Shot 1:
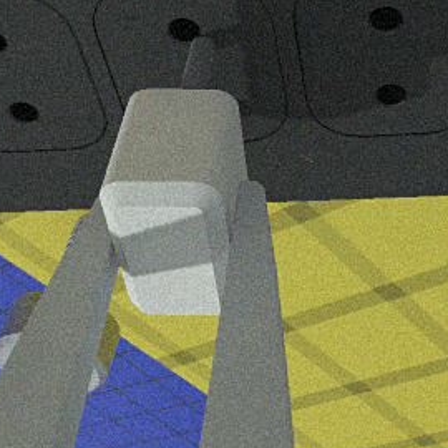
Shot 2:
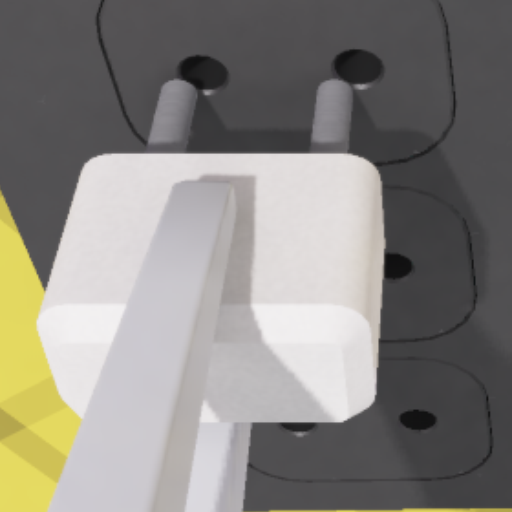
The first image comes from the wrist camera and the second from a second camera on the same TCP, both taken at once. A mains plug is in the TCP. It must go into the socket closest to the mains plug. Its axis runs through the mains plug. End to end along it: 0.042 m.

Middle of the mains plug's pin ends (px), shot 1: [209, 82]
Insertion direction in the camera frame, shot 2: [0.03, -0.65, 0.76]
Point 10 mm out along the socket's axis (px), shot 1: [186, 106]
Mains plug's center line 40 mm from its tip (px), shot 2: [210, 362]
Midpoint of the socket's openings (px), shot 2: [280, 72]

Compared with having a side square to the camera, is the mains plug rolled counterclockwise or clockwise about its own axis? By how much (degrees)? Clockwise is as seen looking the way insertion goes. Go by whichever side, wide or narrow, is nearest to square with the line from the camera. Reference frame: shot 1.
Counterclockwise, 16°

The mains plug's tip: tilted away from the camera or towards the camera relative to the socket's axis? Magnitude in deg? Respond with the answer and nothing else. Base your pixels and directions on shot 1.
Away, 1°

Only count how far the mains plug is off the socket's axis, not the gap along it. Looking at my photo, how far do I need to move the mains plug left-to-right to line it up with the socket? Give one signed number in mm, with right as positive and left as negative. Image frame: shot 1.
-3.3 mm

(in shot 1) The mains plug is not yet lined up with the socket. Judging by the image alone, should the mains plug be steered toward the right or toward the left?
Toward the left

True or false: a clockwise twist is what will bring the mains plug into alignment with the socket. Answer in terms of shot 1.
False

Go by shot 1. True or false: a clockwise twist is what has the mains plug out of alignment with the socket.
True
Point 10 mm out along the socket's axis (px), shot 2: [268, 130]
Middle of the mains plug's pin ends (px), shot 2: [257, 90]

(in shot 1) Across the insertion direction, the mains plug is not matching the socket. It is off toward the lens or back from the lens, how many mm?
Back from the lens, 2.1 mm.

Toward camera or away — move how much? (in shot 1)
2.1 mm toward the camera.
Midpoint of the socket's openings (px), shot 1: [194, 69]
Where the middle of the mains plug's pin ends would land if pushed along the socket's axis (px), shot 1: [209, 80]
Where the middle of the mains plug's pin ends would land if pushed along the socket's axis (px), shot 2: [258, 87]
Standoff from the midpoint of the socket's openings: 0.04 cm
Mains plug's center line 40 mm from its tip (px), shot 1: [172, 251]
